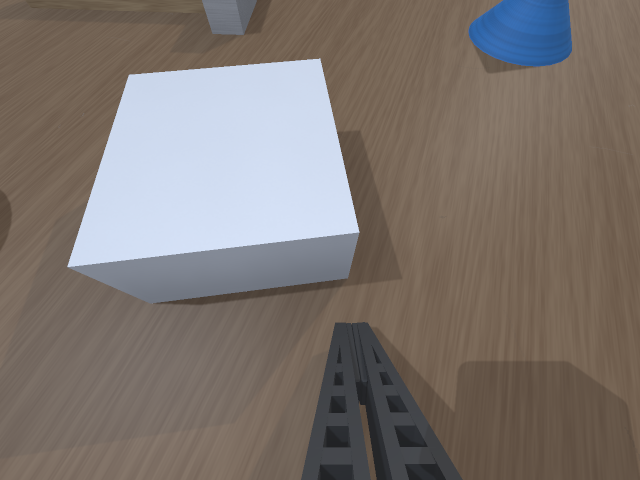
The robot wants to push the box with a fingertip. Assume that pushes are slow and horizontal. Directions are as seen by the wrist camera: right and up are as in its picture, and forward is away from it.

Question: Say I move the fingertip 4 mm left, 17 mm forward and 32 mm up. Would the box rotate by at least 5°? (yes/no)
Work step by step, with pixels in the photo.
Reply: The push goes from [350, 333] to [336, 240].
In the photo, it goes mostly up.
The center of mass is at [238, 176]. Projected to the push's height, it's at [247, 197].
The push's line passes right of the center of mass.
Pushing up, right of the center of mass, turns it counterclockwise.
Answer: yes
